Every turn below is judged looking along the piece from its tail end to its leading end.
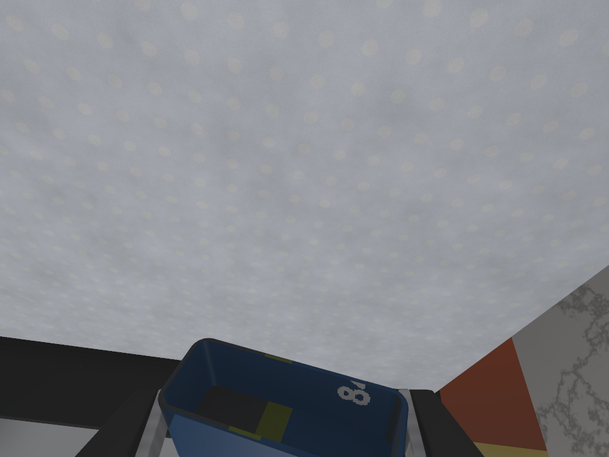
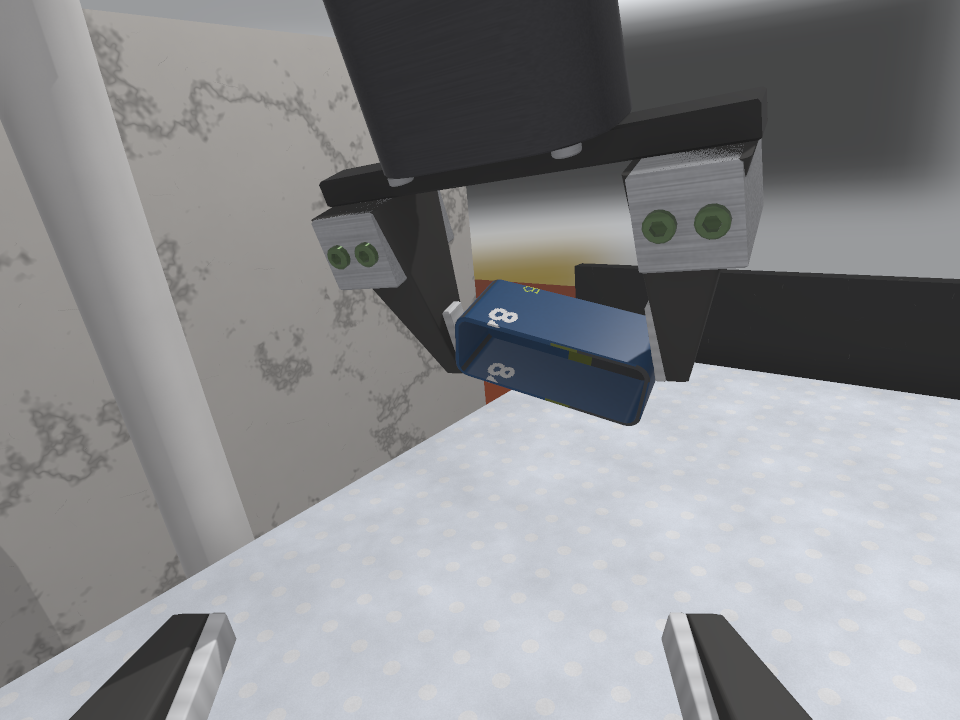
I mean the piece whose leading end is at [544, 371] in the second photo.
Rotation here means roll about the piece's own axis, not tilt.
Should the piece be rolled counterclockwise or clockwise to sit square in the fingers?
Clockwise
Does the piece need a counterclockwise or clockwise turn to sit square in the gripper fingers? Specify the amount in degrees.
Clockwise, 18°
